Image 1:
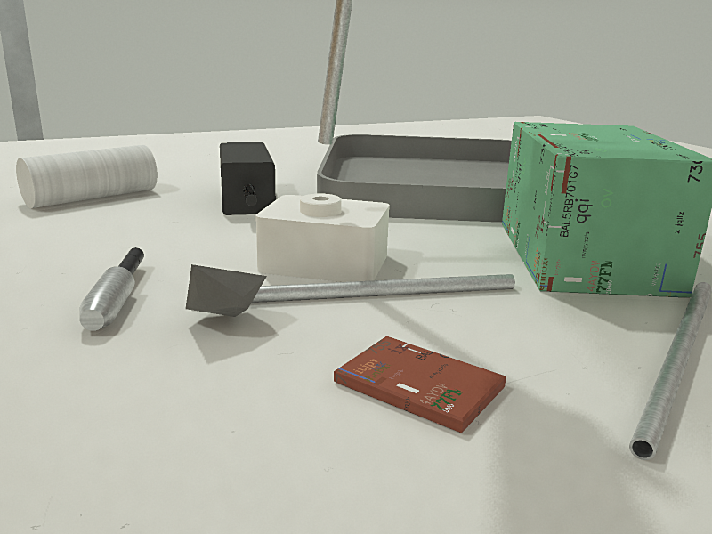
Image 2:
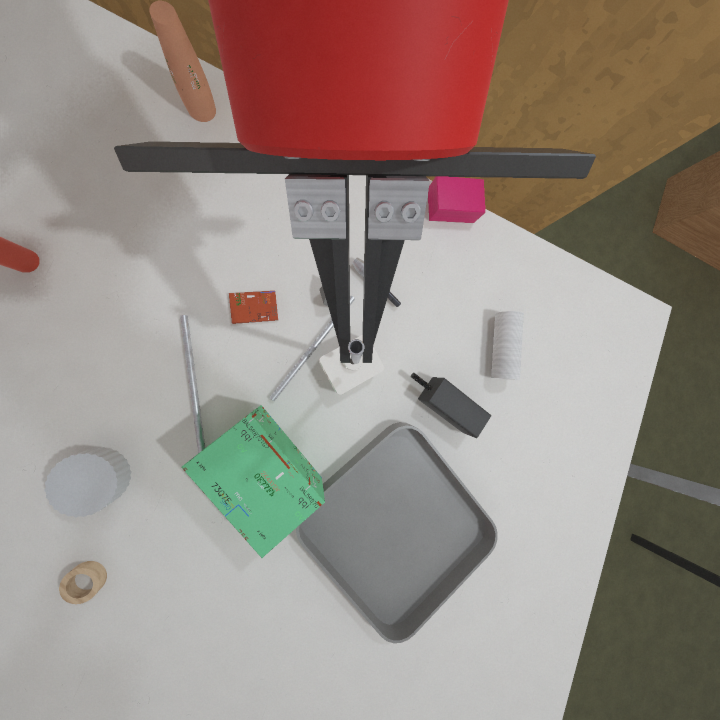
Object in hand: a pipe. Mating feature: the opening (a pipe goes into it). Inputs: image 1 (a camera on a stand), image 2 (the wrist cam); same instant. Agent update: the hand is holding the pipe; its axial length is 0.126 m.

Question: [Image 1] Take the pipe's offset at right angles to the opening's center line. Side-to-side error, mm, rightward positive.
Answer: 1.5 mm
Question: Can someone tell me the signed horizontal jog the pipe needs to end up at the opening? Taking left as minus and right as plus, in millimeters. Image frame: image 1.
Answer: -1.5 mm
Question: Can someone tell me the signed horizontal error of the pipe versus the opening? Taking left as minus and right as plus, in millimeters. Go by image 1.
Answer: +1.5 mm
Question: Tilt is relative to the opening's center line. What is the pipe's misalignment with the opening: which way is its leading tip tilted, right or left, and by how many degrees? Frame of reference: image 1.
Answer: Left, 7 degrees
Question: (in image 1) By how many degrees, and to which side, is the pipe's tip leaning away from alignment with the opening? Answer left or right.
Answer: 7 degrees, left
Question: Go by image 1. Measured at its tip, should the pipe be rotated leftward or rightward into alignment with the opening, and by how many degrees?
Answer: Rightward, 7°
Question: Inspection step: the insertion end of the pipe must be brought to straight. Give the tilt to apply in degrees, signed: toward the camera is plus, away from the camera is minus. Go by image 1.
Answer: 7°
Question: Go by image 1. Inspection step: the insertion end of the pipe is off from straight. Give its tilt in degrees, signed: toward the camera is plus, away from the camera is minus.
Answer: -7°
